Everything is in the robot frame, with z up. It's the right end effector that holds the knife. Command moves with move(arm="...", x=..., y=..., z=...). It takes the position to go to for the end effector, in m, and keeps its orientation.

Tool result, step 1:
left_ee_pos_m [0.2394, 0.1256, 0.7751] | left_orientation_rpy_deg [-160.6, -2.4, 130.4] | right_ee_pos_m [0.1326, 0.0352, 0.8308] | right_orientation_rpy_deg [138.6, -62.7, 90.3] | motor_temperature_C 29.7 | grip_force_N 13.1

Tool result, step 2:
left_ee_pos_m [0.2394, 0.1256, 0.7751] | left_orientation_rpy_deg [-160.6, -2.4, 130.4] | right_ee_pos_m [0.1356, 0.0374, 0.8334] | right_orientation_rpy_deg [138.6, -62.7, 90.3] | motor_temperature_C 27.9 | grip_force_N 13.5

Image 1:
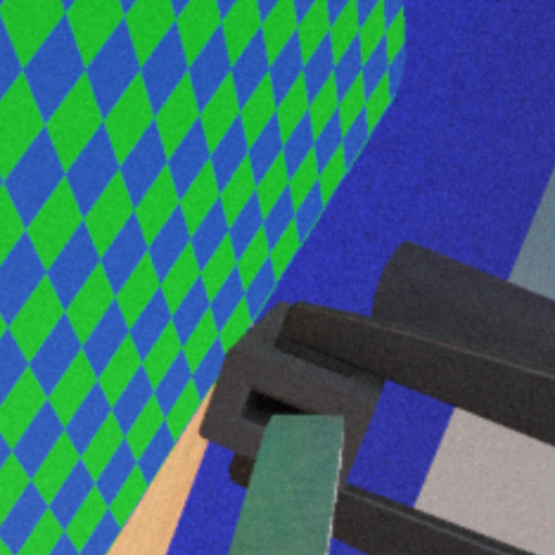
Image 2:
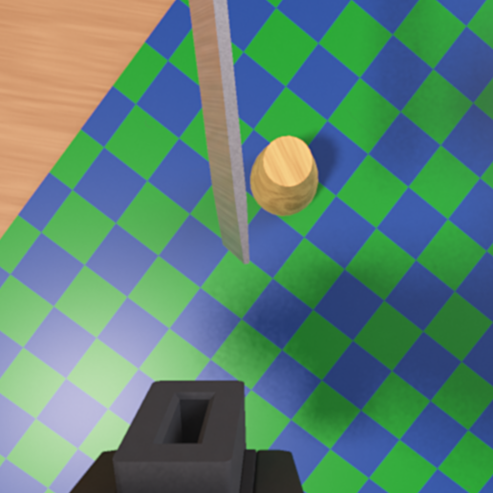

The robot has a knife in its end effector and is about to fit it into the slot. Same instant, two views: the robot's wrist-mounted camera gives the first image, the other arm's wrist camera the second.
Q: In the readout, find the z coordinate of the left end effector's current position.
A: 0.7751
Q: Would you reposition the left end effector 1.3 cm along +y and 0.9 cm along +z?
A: move(arm="left", x=0.2394, y=0.1386, z=0.7841)
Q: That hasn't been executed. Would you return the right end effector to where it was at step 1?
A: move(arm="right", x=0.1326, y=0.0352, z=0.8308)
